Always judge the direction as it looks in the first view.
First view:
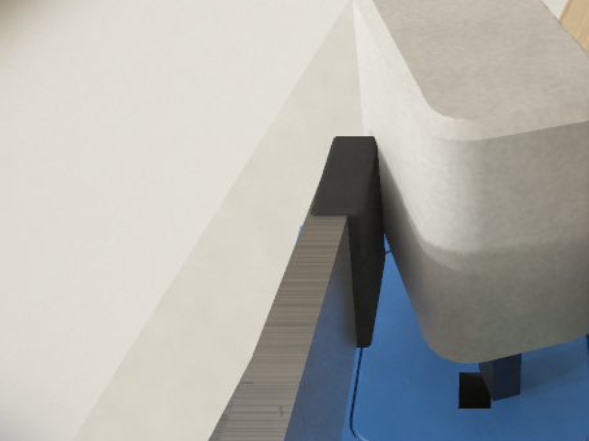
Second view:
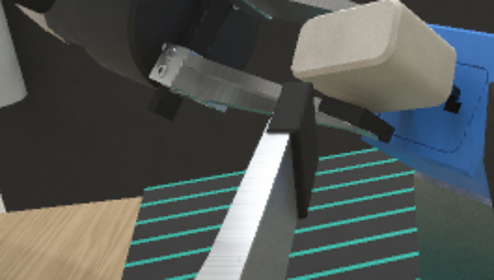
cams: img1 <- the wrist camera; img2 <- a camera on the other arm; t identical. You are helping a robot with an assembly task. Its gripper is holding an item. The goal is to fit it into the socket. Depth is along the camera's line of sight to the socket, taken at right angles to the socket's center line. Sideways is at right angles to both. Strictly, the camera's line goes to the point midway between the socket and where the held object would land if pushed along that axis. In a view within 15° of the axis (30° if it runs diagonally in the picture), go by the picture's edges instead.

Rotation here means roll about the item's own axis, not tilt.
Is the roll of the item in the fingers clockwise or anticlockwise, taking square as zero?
anticlockwise
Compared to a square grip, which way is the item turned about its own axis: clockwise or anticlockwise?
anticlockwise
